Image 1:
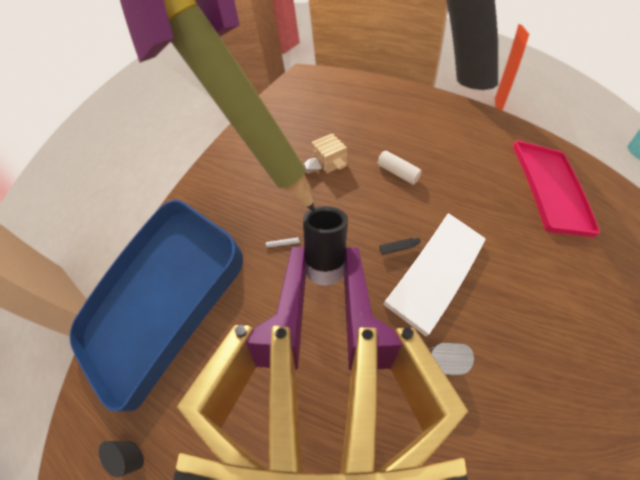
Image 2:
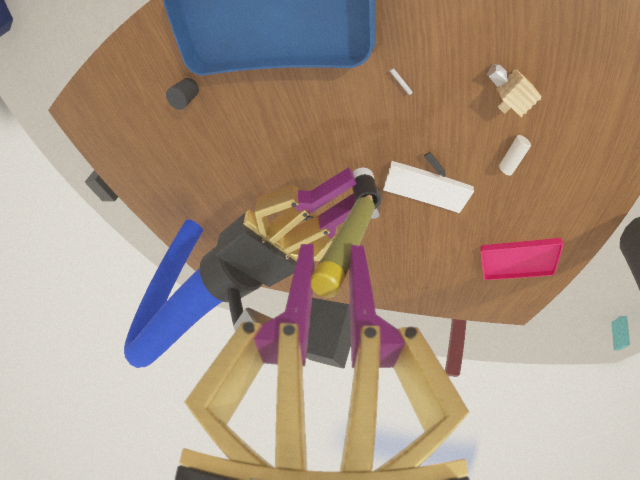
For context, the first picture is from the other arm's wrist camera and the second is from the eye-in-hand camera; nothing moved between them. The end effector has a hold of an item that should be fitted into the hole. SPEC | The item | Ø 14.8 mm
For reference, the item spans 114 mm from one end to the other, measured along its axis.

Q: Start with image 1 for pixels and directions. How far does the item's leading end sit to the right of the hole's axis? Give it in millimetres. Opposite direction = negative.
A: -5.4
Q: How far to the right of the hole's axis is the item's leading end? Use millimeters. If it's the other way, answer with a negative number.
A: -5.4
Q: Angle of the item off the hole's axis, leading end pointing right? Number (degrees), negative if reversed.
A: 25
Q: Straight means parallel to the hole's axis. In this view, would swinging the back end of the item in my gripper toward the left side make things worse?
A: Yes
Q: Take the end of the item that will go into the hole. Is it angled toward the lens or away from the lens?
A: Away from the lens
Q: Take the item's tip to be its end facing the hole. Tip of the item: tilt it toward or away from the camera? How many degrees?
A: Toward, 8°
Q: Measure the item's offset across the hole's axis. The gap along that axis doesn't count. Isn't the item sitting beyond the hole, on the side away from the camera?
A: Yes
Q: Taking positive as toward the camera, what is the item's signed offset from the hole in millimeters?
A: -5.6 mm
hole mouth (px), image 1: (325, 218)
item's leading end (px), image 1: (314, 211)
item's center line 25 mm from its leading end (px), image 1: (288, 172)
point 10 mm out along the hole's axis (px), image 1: (325, 200)
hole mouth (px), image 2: (368, 201)
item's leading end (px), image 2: (370, 195)
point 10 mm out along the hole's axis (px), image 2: (370, 210)
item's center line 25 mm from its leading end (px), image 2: (364, 207)
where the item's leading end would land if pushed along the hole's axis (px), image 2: (370, 194)
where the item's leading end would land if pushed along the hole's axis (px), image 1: (314, 211)
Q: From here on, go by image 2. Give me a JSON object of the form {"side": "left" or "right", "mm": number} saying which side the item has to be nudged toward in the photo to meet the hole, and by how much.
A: {"side": "left", "mm": 3.3}
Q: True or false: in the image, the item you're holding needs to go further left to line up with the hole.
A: True
